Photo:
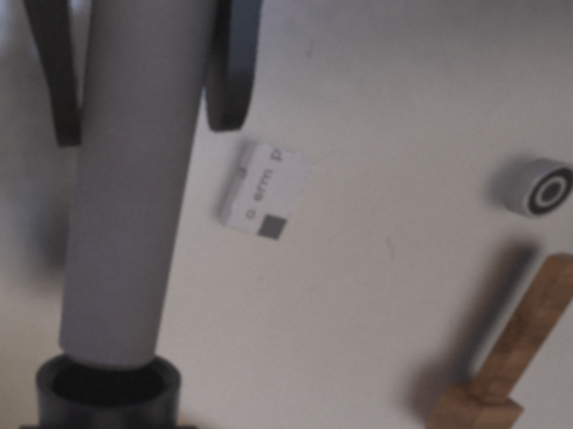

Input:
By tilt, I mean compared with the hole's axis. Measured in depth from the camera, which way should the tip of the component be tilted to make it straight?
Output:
Away from the camera
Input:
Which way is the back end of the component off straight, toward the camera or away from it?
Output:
Away from the camera, by 6°.
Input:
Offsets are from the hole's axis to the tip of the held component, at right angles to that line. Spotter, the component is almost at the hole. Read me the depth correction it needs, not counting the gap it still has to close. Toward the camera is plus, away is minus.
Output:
+3 mm
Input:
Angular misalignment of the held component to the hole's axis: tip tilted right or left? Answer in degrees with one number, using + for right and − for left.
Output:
-7
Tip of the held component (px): [105, 355]
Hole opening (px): [108, 374]
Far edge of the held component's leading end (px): [105, 344]
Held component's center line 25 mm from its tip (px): [122, 236]
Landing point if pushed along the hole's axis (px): [105, 369]
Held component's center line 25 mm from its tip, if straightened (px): [106, 237]
